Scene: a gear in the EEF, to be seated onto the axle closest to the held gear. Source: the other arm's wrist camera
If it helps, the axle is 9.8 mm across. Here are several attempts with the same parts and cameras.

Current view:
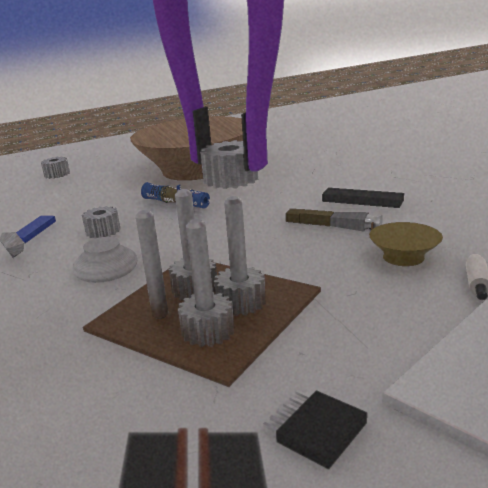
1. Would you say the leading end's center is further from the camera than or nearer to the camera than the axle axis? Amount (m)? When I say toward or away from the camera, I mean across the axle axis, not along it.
0.0003 m nearer
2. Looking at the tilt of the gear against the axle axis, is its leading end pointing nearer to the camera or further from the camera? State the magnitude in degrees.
0 degrees
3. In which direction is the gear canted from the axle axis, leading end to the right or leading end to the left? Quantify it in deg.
0 degrees
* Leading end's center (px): (231, 179)
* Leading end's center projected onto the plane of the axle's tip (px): (232, 198)

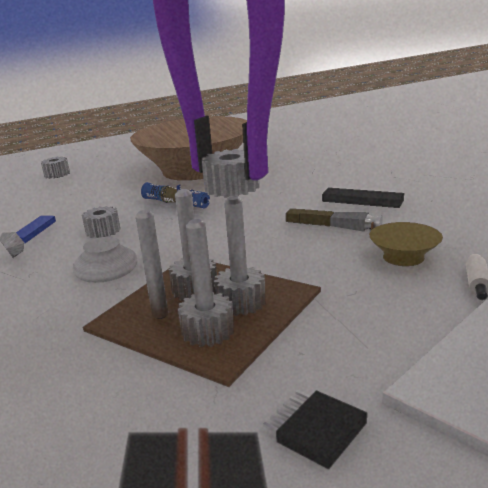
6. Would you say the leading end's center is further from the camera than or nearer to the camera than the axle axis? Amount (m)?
0.0000 m
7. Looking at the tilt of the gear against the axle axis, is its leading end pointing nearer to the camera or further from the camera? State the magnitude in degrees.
0 degrees
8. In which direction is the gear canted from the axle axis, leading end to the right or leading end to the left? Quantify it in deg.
0 degrees
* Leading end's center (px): (232, 187)
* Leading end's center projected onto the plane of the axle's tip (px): (232, 198)
